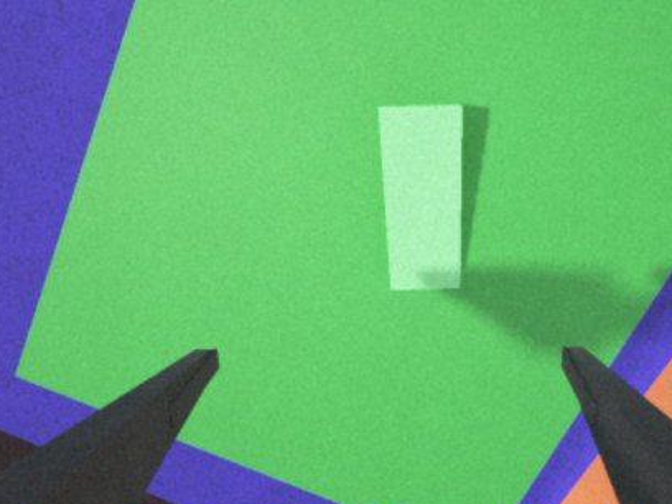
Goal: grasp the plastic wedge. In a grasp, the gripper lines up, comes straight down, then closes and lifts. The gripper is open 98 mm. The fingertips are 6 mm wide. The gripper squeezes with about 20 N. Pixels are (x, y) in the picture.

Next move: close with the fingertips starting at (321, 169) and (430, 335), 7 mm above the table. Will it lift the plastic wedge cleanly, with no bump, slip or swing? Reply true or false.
false
